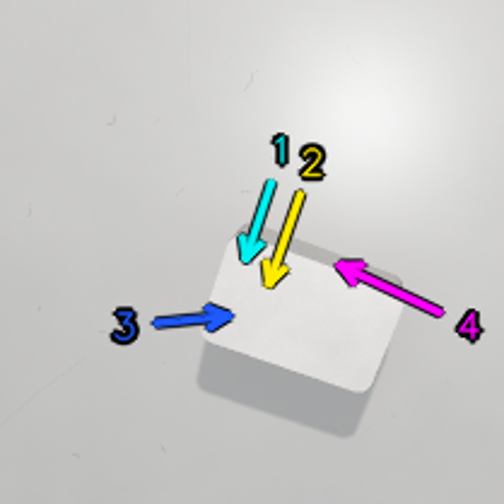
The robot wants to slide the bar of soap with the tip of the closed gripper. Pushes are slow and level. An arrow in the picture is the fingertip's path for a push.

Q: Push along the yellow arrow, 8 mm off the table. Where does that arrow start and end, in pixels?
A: From (300, 193) to (269, 283)

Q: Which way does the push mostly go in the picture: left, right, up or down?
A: down

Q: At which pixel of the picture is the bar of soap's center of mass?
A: (304, 307)

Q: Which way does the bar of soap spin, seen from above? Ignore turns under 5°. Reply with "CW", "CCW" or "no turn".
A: CCW
